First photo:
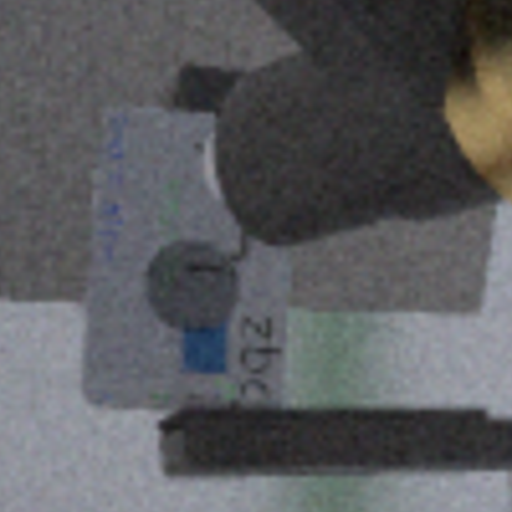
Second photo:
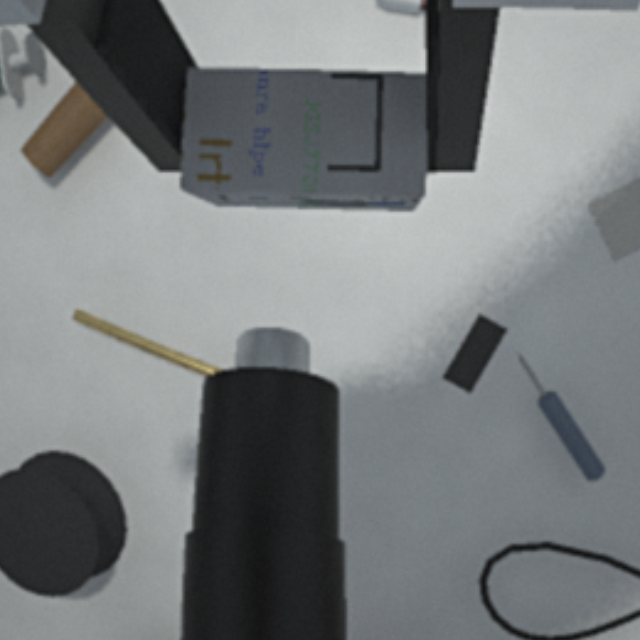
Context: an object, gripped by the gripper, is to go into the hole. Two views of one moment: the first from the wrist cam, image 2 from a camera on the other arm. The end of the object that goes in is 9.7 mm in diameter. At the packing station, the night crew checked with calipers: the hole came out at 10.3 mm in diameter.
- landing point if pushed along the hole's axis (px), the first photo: [234, 218]
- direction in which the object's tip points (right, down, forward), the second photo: [-0.04, -0.81, 0.59]
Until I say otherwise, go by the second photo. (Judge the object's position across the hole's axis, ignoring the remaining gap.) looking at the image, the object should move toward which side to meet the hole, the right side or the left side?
the right side
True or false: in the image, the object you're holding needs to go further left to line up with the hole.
False
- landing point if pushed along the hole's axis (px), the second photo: [277, 198]
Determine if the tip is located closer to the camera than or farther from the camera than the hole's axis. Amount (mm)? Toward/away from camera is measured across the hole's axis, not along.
3.5 mm closer
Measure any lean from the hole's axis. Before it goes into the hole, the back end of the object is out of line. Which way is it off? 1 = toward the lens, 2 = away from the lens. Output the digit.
1
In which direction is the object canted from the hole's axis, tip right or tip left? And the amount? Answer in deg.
1.3 deg right
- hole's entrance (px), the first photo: [192, 285]
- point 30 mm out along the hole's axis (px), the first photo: [197, 212]
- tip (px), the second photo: [273, 341]
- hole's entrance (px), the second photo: [336, 203]
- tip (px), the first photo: [243, 168]
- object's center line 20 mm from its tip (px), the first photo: [364, 126]
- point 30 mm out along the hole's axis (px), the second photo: [332, 420]
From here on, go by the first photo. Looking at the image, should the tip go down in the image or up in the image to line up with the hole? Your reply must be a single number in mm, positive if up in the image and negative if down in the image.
-8.0
